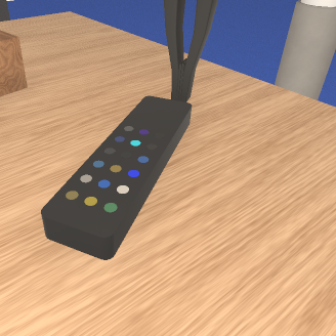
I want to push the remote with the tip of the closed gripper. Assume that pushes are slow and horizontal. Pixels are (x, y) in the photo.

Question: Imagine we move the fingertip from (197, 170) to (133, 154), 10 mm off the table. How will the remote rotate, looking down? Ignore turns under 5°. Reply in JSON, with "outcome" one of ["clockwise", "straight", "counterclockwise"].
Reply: {"outcome": "straight"}
